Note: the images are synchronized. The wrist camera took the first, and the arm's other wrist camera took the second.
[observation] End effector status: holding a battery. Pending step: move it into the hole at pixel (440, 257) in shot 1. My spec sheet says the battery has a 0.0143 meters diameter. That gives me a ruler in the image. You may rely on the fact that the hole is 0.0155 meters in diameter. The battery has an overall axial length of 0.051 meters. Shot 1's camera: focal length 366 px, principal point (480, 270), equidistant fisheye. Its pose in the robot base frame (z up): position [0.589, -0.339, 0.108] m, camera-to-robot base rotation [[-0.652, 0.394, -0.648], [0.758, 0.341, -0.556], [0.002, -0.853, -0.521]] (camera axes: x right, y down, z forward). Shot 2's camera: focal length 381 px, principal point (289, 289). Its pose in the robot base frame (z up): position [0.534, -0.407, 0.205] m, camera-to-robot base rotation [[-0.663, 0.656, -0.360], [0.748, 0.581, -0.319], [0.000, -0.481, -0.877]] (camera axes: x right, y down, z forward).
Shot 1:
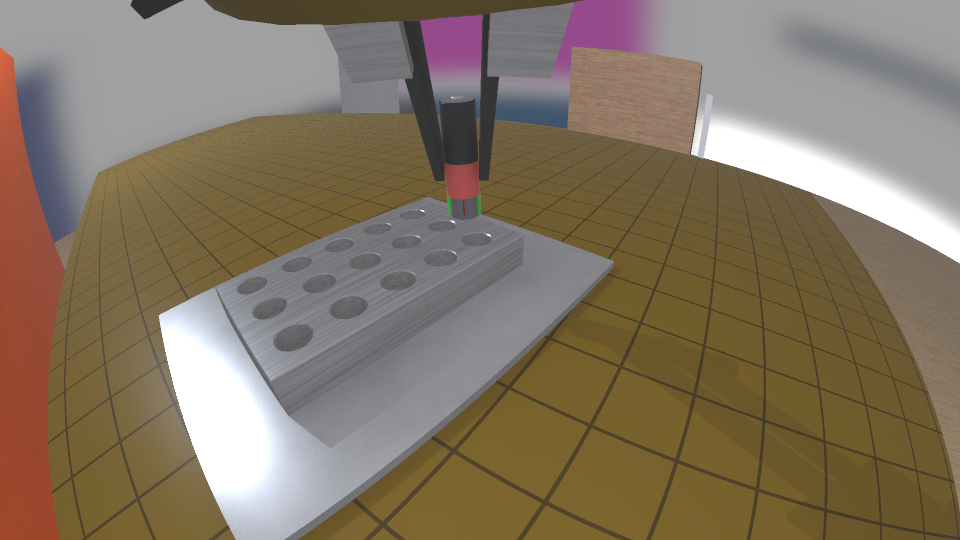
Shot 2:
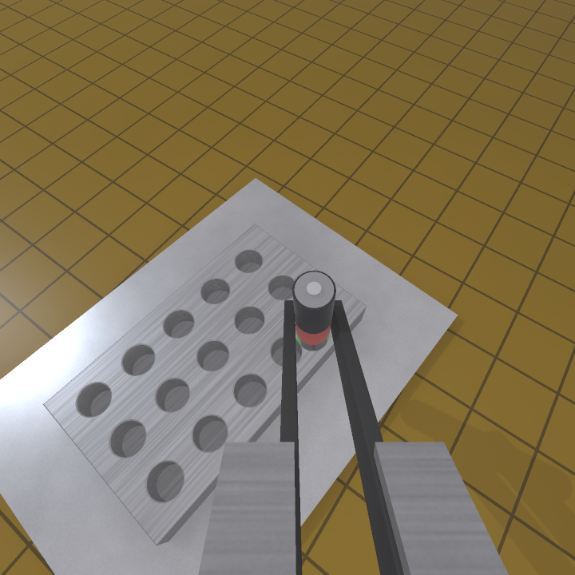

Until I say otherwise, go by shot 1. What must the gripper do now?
Tilt the battery's back end 2.9 degrees to the right and 4.4 degrees further from the camera, pivoting on its tip. Shift the battery 12 mm to the left and 2 mm further from the camera. Then push it straight in.
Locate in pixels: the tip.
(464, 212)
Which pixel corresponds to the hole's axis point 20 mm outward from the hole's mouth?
(438, 218)
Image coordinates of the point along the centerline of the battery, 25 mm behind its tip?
(461, 159)
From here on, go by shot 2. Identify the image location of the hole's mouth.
(286, 350)
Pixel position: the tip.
(312, 335)
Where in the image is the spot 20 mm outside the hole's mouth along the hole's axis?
(286, 335)
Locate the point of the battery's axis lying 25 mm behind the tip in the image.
(313, 316)
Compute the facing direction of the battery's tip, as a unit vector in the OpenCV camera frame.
[0.05, 0.41, 0.91]
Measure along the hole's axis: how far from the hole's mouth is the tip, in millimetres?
23 mm
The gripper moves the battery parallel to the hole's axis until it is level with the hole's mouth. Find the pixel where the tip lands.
(310, 353)
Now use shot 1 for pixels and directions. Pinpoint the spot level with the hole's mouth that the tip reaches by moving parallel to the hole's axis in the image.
(465, 258)
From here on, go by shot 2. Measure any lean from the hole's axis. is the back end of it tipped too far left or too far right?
left
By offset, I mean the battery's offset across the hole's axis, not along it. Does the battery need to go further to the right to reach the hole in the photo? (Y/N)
N
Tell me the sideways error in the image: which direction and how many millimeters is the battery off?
Right, 12 mm
